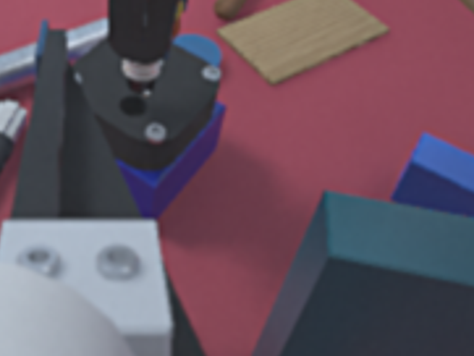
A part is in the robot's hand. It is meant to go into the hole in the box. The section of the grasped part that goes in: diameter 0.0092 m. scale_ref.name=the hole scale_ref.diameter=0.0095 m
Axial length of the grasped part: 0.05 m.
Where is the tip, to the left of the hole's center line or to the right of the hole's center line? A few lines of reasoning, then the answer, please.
Tip at [140, 84], hole at [133, 105]
Gap along the axis ≈ 10.8 mm
Pushed straight in, it lands at [137, 106]
Its miss has a component of 4.5 px to the right
Scale that way ≈ 3.02 px/mm
Offset = 4.5 / 3.02 = 1.5 mm
Final answer: right
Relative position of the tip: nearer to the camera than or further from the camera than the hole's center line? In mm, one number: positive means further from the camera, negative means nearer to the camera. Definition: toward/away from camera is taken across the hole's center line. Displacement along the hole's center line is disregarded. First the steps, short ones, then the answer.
Tip at [140, 84], hole at [133, 105]
Gap along the axis ≈ 10.8 mm
Pushed straight in, it lands at [137, 106]
Its miss has a component of 0.4 px nearer to the camera
Scale that way ≈ 2.26 px/mm
Offset = 0.4 / 2.26 = 0.2 mm
Final answer: -0.2
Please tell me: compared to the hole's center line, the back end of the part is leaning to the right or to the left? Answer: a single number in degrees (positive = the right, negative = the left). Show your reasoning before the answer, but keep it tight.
Tip at [140, 84]
10 mm back along its center line: [142, 61]
If it were straight, that would be at [143, 62]
The difference has a component of 1.7 px to the left
At about 3.21 px/mm, that's 1.7 / 3.21 = 0.5 mm
Its back end leans asin(0.5 / 10) = 3° that way, so its tip points to the right
Final answer: -3
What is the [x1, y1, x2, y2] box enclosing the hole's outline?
[119, 95, 147, 116]
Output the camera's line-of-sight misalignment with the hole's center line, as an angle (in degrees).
42°
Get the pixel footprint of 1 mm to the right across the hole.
3.0
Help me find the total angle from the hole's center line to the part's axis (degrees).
4°
